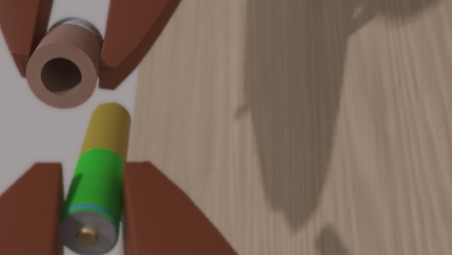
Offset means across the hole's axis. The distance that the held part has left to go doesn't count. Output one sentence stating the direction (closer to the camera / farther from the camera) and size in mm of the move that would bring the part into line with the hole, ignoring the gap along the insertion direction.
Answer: Move it 5 mm closer to the camera.
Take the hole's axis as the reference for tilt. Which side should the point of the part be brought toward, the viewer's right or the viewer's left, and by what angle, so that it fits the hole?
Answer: The viewer's left, 2°
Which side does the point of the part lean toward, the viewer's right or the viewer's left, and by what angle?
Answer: The viewer's right, 2°
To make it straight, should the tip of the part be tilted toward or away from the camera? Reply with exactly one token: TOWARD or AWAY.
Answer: TOWARD
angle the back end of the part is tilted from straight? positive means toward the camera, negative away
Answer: +4°
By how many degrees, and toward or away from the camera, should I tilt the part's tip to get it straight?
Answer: 4 degrees, toward the camera.
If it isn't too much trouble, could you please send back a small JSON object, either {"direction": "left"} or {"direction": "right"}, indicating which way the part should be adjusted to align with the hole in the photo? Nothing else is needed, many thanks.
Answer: {"direction": "left"}
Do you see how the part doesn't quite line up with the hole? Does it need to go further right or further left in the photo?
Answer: It needs to go further left.
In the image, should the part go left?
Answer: Yes
